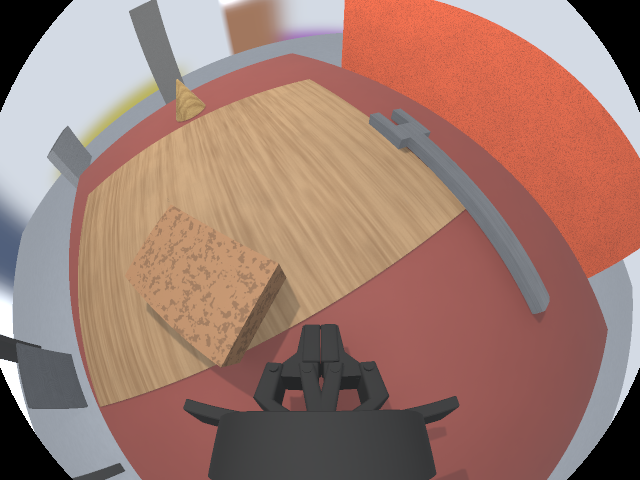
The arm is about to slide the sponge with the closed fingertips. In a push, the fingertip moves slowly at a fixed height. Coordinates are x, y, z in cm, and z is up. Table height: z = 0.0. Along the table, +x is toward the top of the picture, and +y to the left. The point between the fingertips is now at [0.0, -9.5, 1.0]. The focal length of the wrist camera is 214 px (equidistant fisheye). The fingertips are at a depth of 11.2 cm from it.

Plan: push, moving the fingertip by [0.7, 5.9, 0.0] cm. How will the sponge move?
It slides, and turns clockwise by about 20° (seen from above).

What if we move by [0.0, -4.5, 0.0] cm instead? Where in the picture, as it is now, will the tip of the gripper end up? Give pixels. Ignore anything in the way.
[398, 330]
